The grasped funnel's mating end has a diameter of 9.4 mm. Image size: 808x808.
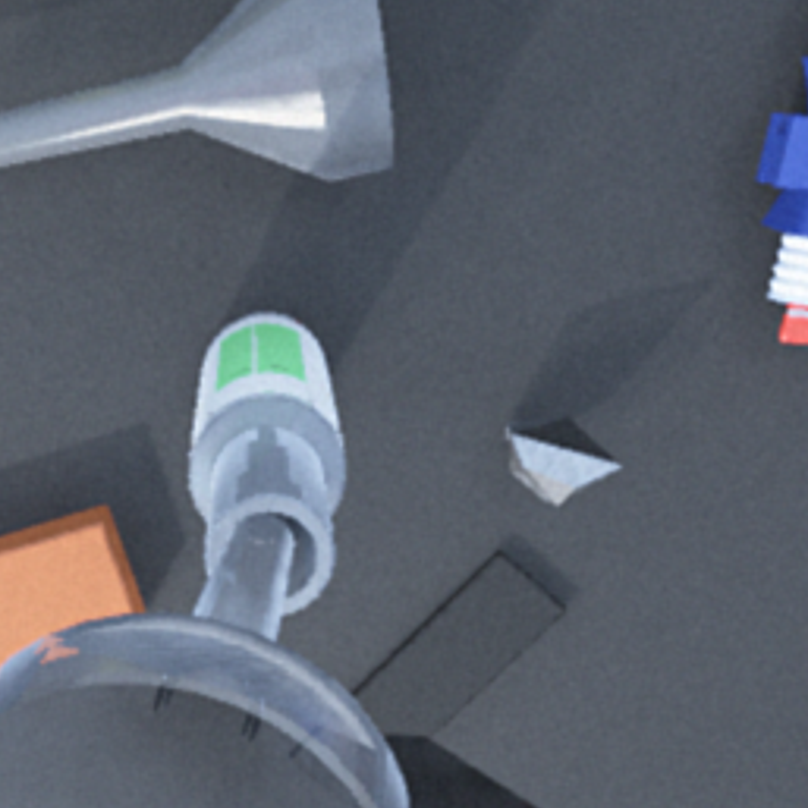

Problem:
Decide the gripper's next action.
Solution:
Swing the grasped funnel's tail end 6 degrees right, pivoting on its leading end. Shift the grasped funnel 1.0 mm right and 5.2 mm farther from the camera. Then push it straight in.
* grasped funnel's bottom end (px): [260, 544]
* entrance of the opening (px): [269, 557]
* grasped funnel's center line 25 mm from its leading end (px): [234, 626]
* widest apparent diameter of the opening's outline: 96 px
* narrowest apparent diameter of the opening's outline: 90 px
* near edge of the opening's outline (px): [268, 511]
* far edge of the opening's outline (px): [270, 601]
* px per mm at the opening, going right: 8.2
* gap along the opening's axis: 10.0 mm
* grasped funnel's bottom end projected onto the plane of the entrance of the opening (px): [260, 517]
